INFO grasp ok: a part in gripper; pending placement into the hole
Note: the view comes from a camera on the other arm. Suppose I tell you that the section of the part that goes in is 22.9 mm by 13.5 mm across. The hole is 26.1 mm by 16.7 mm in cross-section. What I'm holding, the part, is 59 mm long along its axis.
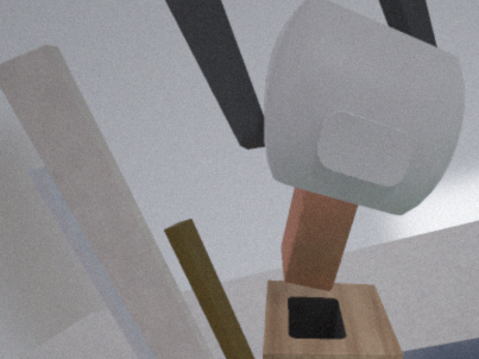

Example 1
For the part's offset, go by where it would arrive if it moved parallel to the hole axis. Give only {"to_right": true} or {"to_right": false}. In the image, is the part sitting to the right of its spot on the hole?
{"to_right": false}
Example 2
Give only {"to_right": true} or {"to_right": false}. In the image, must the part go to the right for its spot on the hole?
{"to_right": true}
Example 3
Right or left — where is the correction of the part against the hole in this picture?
Right
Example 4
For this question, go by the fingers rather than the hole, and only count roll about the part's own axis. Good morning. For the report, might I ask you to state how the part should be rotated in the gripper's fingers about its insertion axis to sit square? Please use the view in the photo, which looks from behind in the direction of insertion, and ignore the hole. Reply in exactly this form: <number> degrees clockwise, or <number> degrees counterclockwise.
23 degrees counterclockwise
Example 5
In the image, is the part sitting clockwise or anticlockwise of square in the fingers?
clockwise
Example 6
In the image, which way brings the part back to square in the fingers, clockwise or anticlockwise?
anticlockwise
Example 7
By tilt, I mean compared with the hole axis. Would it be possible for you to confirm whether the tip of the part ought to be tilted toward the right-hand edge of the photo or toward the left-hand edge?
It ought to be tilted toward the right-hand edge.
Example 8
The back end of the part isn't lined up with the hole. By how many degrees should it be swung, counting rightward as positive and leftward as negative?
-11°
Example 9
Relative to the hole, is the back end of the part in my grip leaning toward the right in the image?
Yes
